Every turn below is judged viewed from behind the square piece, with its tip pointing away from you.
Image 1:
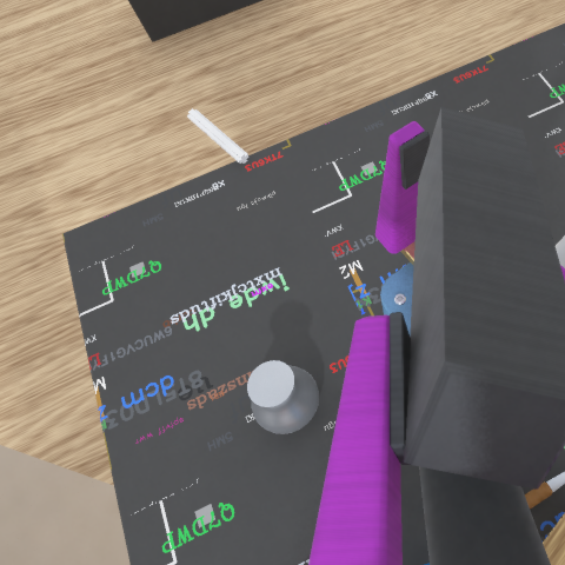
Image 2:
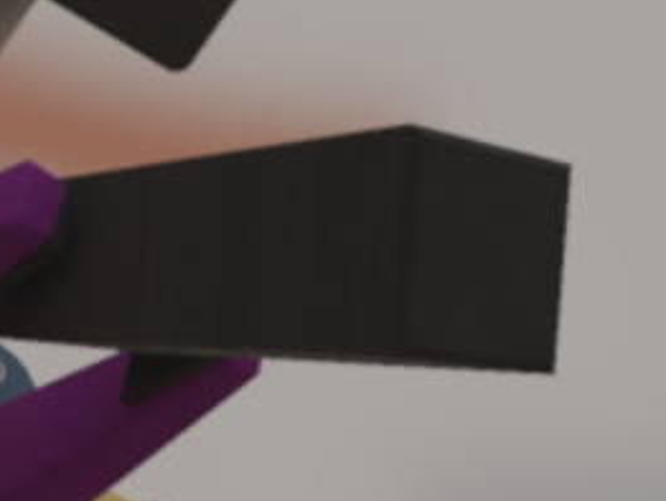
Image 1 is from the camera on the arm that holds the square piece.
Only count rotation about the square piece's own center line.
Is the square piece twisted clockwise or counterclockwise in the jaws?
Clockwise
